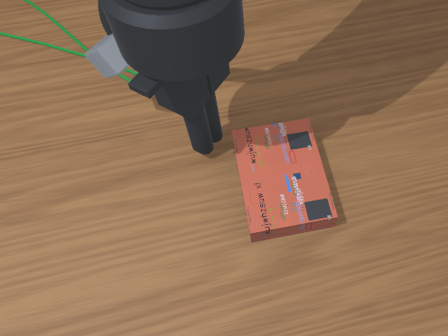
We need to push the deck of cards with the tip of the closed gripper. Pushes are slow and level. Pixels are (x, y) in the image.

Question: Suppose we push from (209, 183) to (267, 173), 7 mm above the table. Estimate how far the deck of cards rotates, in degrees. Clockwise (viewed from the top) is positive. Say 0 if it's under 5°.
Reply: 19
